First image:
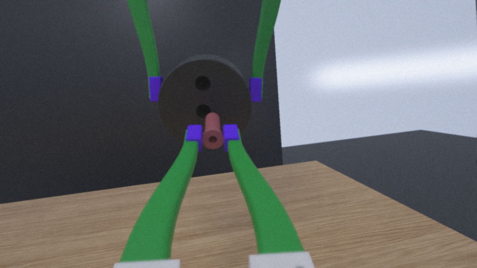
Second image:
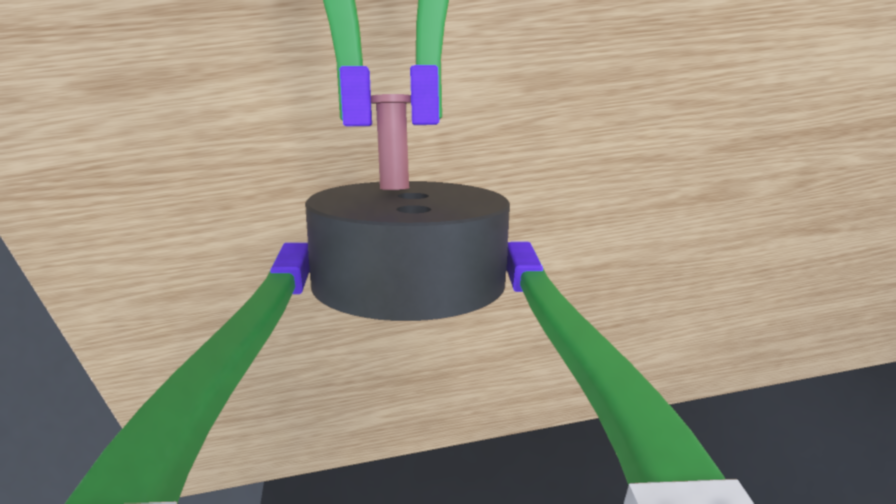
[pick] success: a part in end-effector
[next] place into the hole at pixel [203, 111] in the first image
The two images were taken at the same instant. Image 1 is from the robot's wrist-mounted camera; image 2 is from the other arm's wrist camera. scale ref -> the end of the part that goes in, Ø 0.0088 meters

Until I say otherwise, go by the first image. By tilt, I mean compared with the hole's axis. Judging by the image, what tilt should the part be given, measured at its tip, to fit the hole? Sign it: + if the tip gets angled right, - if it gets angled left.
3°
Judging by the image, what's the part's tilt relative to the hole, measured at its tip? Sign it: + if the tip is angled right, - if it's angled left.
-3°
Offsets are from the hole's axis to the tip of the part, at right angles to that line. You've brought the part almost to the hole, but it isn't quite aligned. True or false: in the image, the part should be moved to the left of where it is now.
True
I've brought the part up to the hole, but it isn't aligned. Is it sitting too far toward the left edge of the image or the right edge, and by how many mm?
The right edge, 6.2 mm
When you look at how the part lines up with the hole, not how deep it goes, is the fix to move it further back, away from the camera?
No
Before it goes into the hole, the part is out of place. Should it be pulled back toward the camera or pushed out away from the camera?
Pulled back
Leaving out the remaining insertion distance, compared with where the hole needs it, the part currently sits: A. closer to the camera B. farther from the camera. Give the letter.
B
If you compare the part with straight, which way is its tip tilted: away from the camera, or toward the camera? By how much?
Toward the camera, 5 degrees
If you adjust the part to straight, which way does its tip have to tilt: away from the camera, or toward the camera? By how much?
Away from the camera, 5 degrees
